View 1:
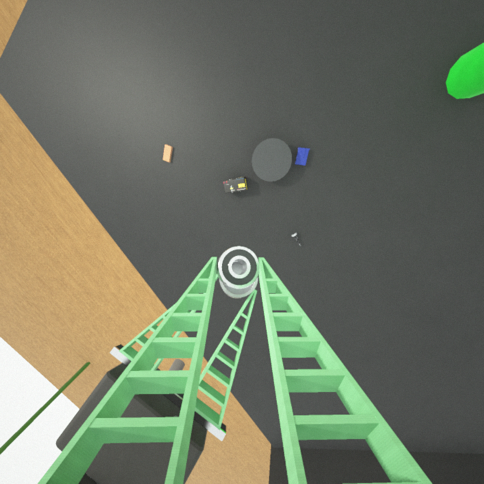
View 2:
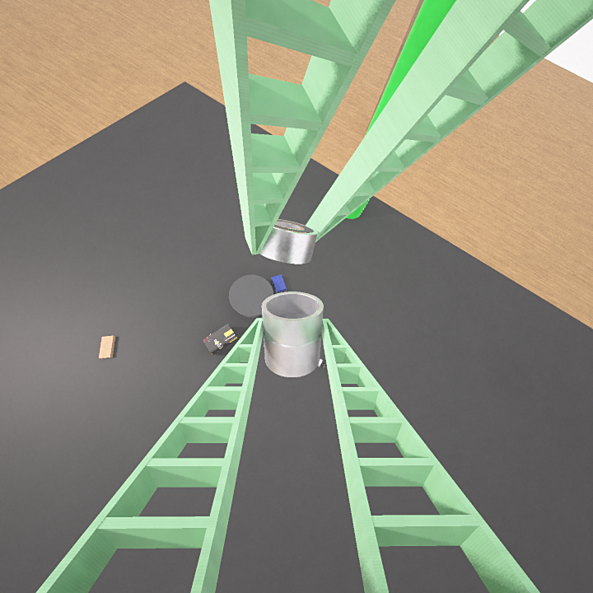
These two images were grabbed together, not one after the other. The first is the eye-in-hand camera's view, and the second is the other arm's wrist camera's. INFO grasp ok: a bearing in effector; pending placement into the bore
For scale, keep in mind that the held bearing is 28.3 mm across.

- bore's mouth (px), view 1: (238, 277)
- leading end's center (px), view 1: (235, 268)
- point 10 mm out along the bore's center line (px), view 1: (239, 275)
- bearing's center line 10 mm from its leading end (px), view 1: (238, 267)
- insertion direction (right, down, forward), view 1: [-0.06, 0.31, 0.95]
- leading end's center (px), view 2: (283, 253)
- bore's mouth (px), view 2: (292, 304)
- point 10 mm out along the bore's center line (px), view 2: (292, 288)
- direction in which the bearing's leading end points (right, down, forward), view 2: [-0.21, 0.87, 0.44]
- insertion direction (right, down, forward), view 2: [-0.01, 0.90, 0.44]
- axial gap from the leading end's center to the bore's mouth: 29 mm
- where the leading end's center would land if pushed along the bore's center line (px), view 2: (284, 304)
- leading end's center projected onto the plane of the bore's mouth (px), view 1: (234, 273)

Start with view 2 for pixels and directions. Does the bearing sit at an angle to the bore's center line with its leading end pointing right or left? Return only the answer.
left
